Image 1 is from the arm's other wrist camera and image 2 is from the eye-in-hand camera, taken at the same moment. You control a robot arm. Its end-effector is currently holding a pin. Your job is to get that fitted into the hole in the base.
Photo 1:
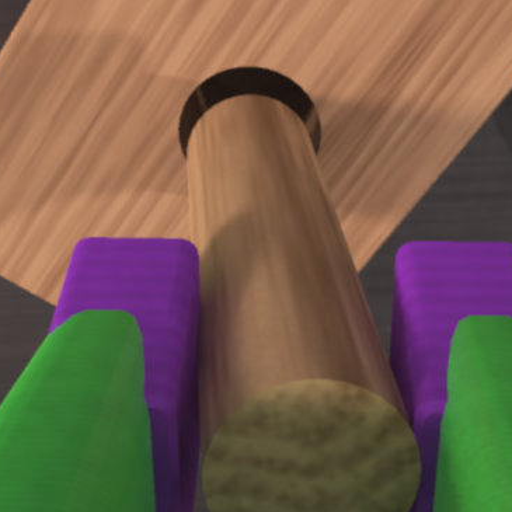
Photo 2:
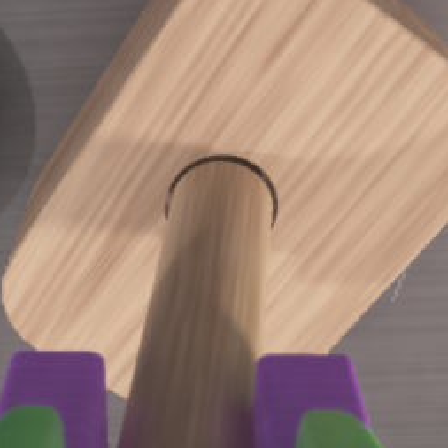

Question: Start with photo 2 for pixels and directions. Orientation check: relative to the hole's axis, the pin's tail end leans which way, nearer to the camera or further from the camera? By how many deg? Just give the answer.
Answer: Further, 7°
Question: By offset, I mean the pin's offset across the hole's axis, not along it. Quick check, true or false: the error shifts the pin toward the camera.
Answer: True
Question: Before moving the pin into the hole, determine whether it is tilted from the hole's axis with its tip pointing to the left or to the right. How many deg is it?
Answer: Right, 7°
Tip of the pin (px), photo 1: (249, 155)
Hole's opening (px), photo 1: (249, 133)
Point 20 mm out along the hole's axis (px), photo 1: (240, 228)
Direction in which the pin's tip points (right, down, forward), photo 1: [-0.07, -0.39, 0.92]
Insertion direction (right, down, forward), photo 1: [0.04, -0.51, 0.86]
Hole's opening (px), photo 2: (221, 208)
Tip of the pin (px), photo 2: (221, 206)
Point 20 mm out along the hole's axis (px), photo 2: (226, 284)
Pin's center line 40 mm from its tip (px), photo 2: (189, 430)
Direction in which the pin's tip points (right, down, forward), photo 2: [0.13, -0.65, 0.75]
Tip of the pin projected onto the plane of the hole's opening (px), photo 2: (221, 198)
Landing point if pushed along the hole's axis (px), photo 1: (250, 145)
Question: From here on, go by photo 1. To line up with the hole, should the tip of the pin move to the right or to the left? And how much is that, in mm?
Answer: Left, 0.2 mm
